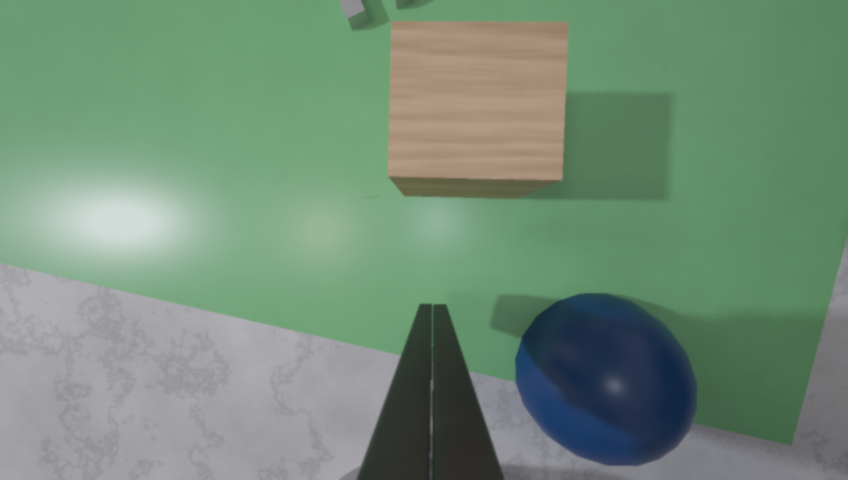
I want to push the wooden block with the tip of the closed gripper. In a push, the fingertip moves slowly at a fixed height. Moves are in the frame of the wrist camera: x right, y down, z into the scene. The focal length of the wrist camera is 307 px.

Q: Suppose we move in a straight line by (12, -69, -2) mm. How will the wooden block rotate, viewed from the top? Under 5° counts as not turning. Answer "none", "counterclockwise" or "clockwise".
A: none

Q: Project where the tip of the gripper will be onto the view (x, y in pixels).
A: (464, 141)

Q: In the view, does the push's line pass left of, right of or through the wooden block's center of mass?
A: Through it
